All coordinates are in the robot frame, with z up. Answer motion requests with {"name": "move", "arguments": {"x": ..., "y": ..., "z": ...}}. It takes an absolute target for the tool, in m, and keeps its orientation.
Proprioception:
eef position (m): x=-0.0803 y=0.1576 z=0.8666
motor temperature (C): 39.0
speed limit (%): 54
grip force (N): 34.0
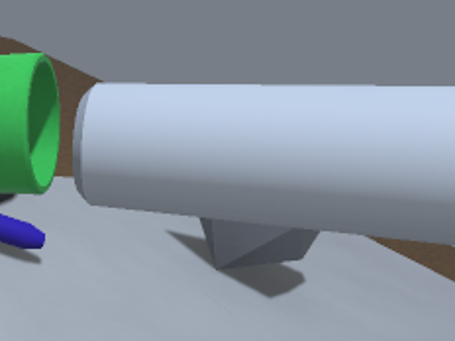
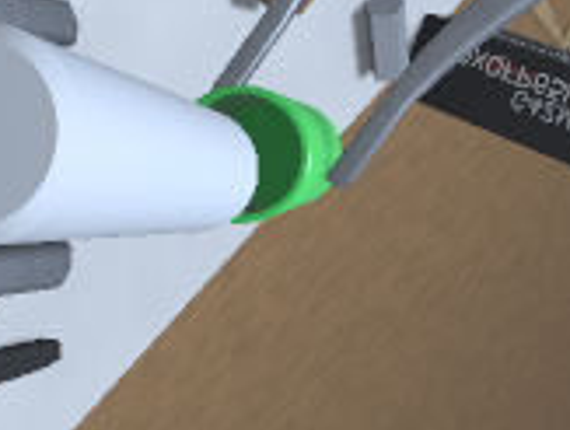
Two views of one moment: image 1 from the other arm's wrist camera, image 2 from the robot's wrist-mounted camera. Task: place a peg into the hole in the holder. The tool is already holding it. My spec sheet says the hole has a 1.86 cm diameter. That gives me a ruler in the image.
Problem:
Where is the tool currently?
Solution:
x=-0.0803 y=0.1576 z=0.8666
